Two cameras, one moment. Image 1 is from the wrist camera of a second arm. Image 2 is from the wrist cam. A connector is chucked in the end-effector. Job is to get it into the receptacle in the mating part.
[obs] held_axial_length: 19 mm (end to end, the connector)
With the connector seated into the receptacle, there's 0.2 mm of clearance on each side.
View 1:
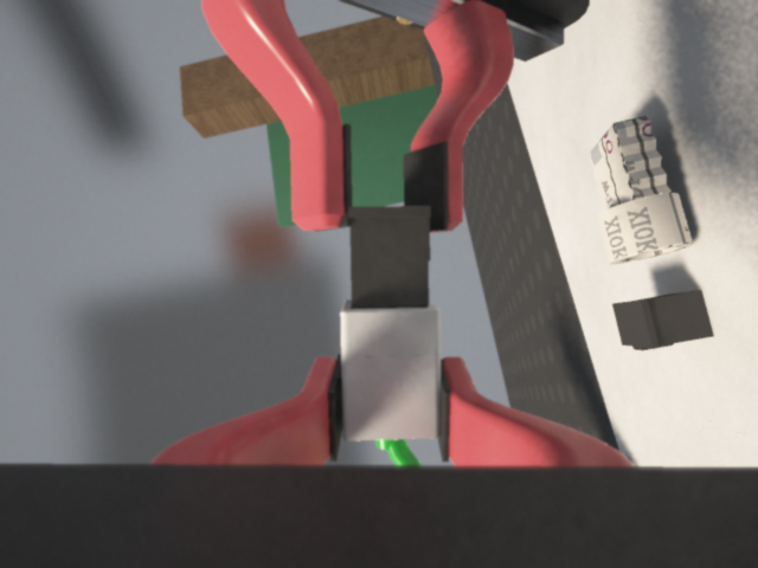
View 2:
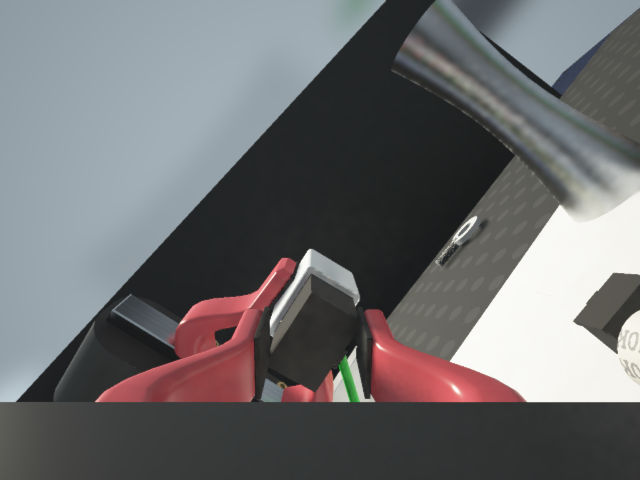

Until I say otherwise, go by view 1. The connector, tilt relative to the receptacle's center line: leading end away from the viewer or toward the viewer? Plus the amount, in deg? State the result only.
0°
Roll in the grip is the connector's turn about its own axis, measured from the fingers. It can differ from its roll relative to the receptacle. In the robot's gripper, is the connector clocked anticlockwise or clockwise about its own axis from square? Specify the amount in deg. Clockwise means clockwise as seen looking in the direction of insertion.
Clockwise, 31°
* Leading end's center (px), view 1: [386, 302]
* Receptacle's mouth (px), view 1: [386, 303]
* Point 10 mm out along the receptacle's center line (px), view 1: [386, 255]
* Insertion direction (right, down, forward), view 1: [0.02, 1.00, 0.05]
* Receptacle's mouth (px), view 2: [313, 315]
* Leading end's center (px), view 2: [313, 315]
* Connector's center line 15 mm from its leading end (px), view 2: [313, 337]
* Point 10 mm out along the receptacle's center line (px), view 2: [313, 329]
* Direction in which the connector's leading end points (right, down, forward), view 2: [-0.01, -0.19, 0.98]
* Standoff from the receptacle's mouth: 0.0002 m
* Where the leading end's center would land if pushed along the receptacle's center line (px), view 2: [313, 315]
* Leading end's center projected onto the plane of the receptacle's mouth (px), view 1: [386, 303]
